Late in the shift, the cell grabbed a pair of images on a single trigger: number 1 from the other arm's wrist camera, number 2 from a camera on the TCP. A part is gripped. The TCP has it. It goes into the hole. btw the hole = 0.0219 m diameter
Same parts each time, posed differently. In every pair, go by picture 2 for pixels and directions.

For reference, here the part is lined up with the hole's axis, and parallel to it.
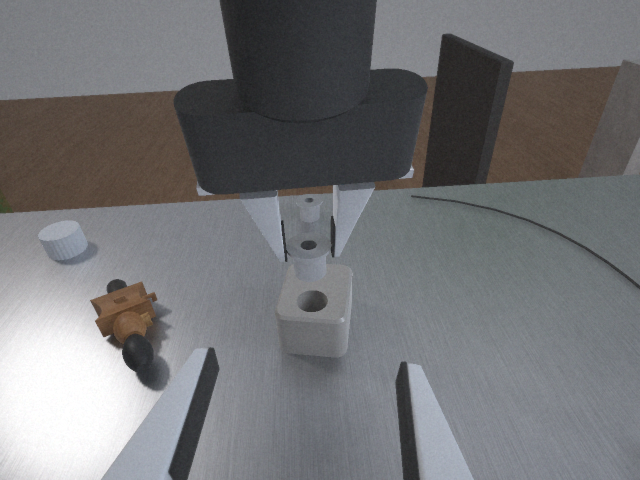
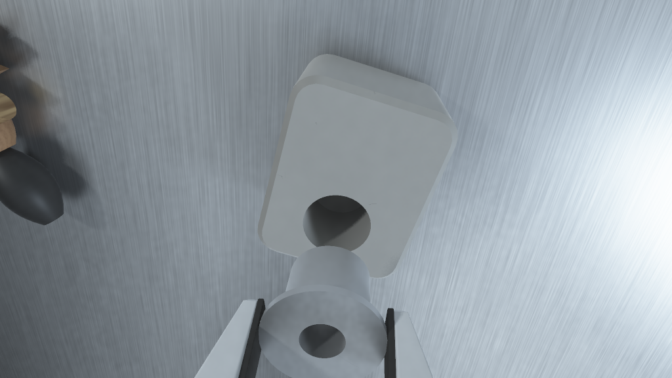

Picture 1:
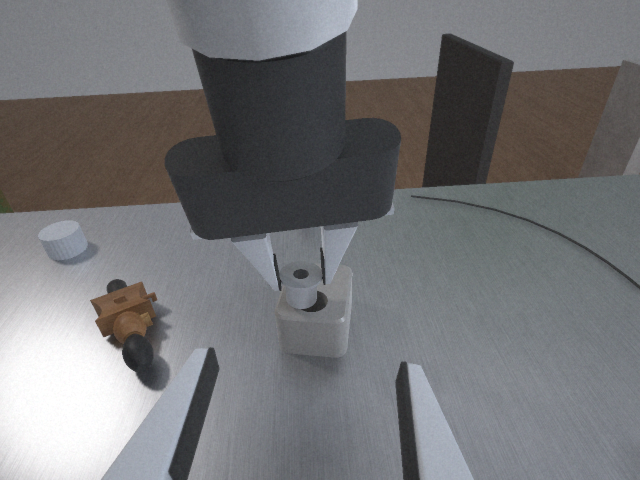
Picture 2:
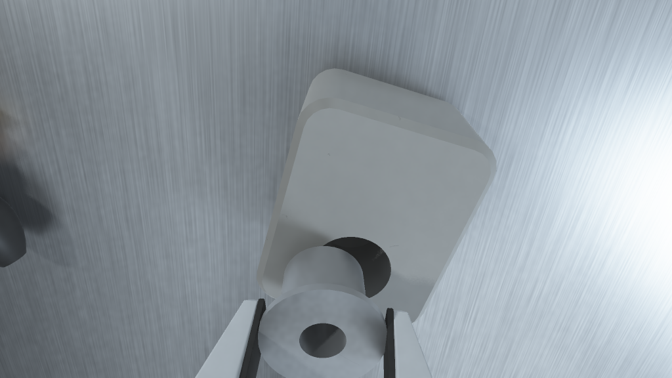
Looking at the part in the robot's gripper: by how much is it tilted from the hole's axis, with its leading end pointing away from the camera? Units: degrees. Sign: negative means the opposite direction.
1
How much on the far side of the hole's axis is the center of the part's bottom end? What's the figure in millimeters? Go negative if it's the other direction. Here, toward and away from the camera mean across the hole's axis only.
0.3
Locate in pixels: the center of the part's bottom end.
[323, 279]
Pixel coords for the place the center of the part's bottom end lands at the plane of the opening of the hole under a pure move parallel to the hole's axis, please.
[324, 270]
